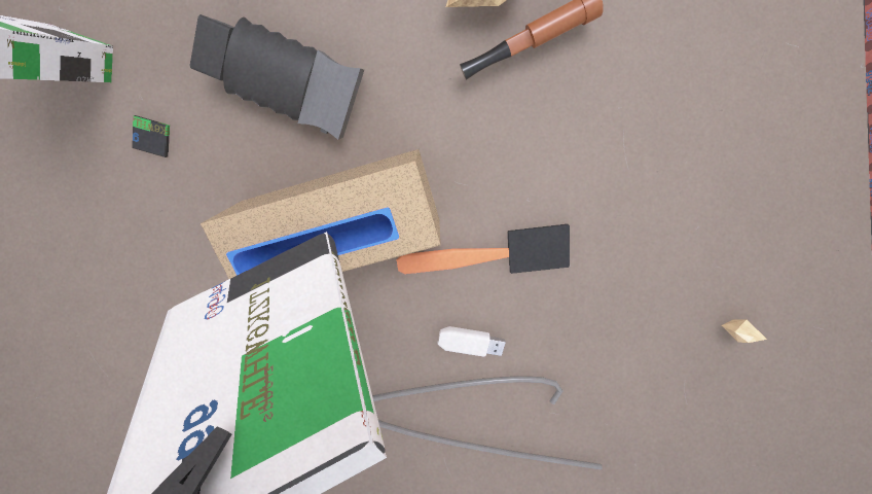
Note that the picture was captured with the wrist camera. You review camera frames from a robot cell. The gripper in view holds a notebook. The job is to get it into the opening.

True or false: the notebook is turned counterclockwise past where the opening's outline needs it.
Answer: True
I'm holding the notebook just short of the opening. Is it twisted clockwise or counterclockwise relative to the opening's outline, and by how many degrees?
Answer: Counterclockwise, 6 degrees.
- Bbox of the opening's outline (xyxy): [233, 215, 392, 275]
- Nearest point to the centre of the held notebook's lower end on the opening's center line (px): (301, 258)
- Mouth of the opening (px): (311, 246)
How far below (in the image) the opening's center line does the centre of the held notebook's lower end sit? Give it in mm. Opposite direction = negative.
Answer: 10
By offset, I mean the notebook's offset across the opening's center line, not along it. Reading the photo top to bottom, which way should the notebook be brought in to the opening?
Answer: Toward the top
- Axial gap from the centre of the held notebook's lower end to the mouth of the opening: 17 mm
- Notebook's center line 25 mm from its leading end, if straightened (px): (231, 300)
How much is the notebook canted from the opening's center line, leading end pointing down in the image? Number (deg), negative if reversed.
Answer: -11
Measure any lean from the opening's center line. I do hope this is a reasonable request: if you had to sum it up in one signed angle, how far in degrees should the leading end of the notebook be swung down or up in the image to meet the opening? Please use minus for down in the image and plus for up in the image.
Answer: -11°
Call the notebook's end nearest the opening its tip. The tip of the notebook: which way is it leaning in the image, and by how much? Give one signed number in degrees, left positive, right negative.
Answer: 19°
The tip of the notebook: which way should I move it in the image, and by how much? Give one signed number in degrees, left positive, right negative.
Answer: -19°
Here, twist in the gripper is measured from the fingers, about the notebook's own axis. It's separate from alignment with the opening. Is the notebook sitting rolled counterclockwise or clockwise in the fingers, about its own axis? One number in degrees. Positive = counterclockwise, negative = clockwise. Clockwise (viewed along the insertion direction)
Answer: -32
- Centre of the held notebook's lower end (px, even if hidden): (255, 276)
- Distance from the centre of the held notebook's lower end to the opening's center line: 26 mm
